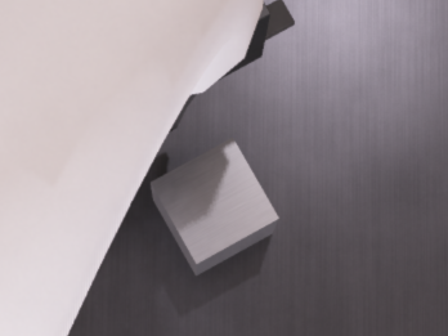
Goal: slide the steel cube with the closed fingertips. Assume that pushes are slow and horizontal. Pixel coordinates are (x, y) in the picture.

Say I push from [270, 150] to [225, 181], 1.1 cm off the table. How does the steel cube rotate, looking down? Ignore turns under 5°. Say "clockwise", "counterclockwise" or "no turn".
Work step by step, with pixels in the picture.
In the picture, it goes mostly left.
The center of mass is at [213, 208]. Projected to the push's height, it's at [213, 213].
The push's line passes above the center of mass.
Pushing left, above the center of mass, turns it counterclockwise.
Answer: counterclockwise
